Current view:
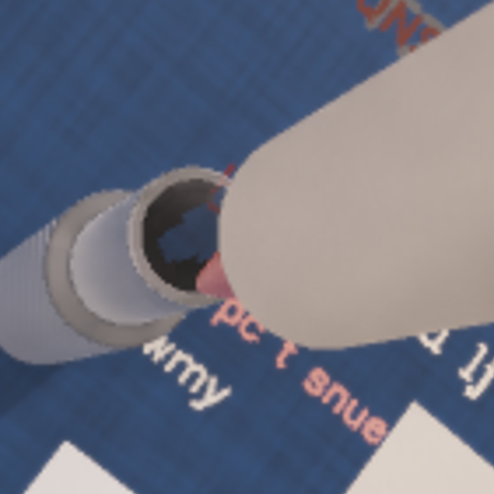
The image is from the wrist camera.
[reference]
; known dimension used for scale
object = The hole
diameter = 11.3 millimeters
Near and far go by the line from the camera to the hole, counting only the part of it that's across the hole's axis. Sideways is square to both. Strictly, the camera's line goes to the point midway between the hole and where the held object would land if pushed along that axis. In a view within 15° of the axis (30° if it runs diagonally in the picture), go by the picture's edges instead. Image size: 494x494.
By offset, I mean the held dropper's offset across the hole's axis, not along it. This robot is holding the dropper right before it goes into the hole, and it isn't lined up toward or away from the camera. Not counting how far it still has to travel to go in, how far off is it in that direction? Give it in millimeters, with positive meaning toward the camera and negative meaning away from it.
+4 mm
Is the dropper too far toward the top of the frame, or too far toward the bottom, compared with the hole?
Too far toward the bottom
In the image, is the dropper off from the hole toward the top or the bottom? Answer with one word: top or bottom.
bottom
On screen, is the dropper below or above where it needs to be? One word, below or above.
below
